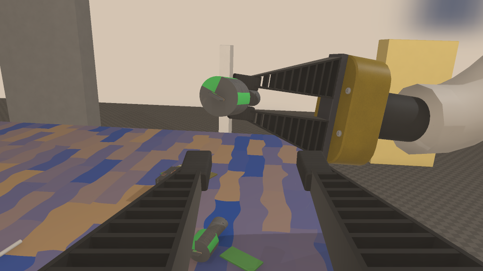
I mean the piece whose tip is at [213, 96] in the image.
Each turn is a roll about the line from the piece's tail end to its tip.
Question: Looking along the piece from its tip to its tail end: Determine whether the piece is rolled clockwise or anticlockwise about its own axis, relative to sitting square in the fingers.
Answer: Clockwise

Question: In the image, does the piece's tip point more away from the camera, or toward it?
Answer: Toward

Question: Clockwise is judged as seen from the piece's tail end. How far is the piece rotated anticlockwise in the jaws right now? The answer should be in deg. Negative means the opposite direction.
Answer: 18

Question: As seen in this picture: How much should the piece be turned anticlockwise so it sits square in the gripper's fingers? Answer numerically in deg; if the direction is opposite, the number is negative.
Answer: 18
